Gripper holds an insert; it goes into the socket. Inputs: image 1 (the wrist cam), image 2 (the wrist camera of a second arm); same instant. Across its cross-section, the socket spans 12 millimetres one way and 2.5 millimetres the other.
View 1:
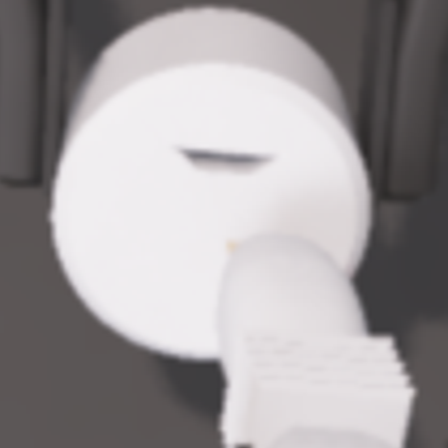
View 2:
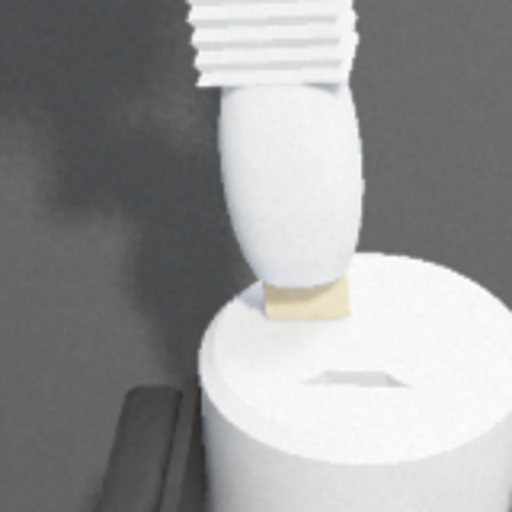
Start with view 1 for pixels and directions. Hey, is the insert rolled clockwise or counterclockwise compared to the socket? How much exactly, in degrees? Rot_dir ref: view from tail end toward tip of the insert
3° clockwise

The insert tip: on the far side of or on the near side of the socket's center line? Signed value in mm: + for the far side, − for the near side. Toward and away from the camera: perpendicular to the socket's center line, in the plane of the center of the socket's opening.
+10.4

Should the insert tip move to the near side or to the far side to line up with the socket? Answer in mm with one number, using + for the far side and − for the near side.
-10.4

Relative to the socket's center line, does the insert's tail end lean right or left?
Right

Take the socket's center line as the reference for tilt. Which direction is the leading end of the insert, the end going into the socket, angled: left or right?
left
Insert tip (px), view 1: [264, 249]
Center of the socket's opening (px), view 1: [225, 163]
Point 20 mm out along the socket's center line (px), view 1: [231, 238]
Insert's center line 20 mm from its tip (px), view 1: [291, 333]
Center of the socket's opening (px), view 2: [354, 377]
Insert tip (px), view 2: [310, 313]
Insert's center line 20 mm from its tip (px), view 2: [291, 152]
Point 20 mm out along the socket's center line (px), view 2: [354, 206]
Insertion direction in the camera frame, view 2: [0.00, 0.93, 0.36]
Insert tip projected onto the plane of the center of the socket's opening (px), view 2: [310, 320]
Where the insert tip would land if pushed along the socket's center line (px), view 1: [264, 246]
